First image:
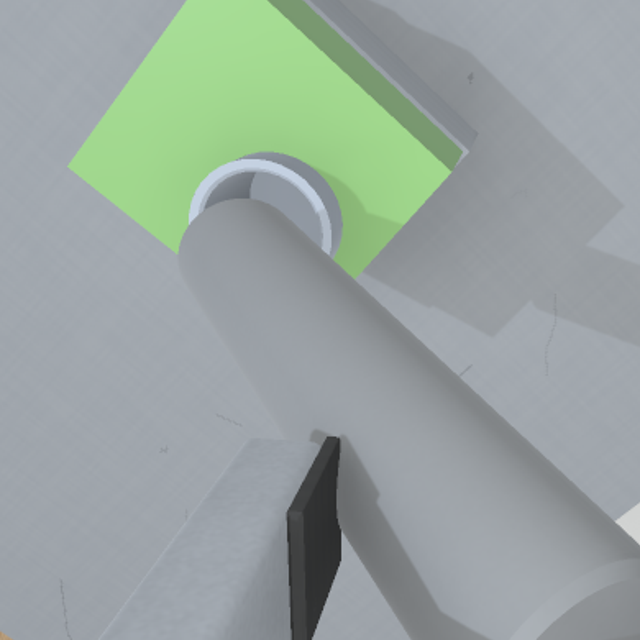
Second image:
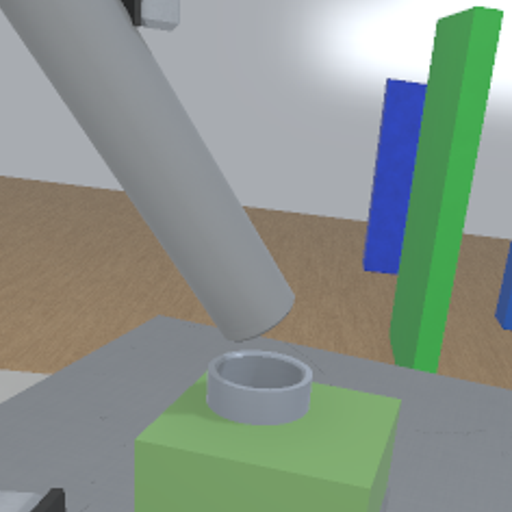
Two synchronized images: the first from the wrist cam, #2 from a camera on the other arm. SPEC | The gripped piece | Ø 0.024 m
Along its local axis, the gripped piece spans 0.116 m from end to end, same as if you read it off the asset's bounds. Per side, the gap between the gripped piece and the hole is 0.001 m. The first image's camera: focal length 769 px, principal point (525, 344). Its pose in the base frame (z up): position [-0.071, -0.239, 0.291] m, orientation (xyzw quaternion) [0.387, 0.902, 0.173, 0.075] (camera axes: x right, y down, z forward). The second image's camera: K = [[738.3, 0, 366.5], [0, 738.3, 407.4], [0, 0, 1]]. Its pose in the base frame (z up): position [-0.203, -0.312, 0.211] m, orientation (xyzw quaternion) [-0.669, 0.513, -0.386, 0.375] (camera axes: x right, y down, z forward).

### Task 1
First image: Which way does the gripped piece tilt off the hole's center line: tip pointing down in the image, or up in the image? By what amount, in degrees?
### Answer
7 degrees up

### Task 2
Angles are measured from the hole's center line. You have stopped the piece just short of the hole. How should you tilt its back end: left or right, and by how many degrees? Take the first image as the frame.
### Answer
Left, 34°

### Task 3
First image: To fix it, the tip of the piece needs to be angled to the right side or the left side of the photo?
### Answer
It needs to be angled to the right side.

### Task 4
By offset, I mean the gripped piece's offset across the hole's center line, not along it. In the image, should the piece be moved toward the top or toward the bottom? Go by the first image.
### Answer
Top

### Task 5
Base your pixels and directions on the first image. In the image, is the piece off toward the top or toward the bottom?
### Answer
Bottom

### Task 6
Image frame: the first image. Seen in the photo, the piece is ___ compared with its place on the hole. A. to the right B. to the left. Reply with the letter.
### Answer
A

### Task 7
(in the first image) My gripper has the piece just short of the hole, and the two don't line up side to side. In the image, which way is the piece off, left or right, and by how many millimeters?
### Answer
Right, 0.9 mm

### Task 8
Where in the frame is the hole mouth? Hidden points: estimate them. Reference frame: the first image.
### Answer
(260, 231)

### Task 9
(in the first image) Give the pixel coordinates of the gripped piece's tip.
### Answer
(240, 254)

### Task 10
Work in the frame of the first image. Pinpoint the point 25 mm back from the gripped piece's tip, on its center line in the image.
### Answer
(279, 301)

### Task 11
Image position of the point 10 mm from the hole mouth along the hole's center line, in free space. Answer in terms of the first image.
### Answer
(245, 242)

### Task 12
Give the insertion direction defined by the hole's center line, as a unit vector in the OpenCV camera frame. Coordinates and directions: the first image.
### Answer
[0.00, -0.37, 0.93]

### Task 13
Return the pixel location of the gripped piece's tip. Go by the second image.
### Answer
(260, 317)

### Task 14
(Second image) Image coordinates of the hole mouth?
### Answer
(260, 369)

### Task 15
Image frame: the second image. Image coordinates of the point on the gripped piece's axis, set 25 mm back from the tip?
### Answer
(215, 246)

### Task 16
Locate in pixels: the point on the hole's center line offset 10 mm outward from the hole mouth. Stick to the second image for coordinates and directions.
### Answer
(263, 338)

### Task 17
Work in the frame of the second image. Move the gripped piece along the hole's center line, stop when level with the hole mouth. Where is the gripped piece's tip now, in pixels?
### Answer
(256, 369)

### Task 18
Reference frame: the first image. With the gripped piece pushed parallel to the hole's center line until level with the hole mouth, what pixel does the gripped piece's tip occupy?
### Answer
(265, 235)

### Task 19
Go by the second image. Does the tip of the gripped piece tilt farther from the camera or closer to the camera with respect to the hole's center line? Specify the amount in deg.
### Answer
10 degrees farther

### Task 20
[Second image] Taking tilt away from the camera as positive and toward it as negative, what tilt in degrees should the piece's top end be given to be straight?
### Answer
+10°
